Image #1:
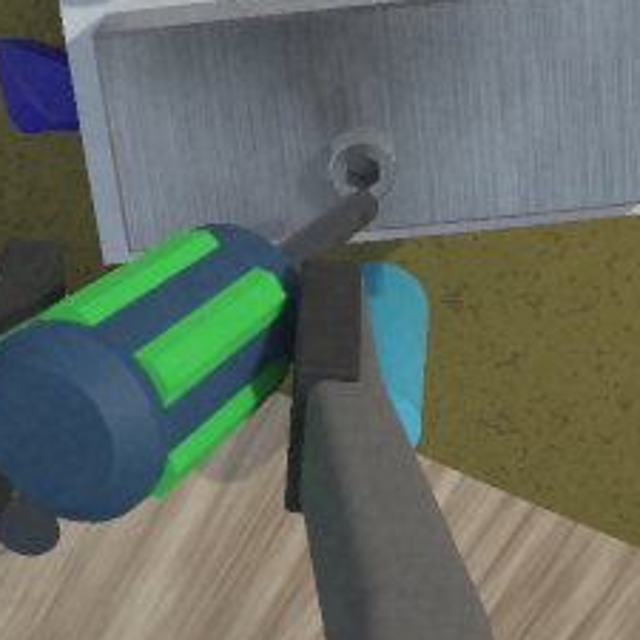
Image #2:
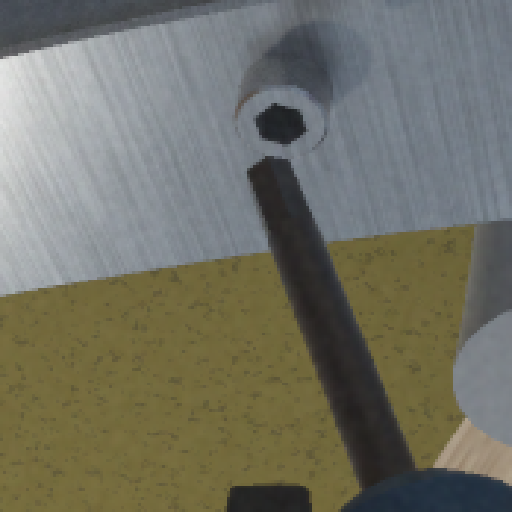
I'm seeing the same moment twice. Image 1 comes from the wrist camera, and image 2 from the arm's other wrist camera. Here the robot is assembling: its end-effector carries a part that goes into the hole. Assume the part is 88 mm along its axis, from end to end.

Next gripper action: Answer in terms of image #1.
Tilt the part's back end 19 degrees right and 8 degrees farther from the camera, pivoting on its tip. Twist it 10 degrees counterclockwise, as seen from its back end. Shift the part 1 mm closer to the camera. Then push it straight in.
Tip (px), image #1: (363, 205)
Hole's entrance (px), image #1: (362, 172)
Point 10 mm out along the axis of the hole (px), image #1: (363, 196)
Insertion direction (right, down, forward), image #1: [0.07, -0.31, 0.95]
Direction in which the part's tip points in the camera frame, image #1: [0.41, -0.19, 0.89]
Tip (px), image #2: (268, 172)
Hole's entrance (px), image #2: (280, 124)
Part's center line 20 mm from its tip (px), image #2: (321, 307)
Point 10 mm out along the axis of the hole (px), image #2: (271, 181)
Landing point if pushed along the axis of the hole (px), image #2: (277, 115)
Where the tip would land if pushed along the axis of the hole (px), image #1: (362, 181)

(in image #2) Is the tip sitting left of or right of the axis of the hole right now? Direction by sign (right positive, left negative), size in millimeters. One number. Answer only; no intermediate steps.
0
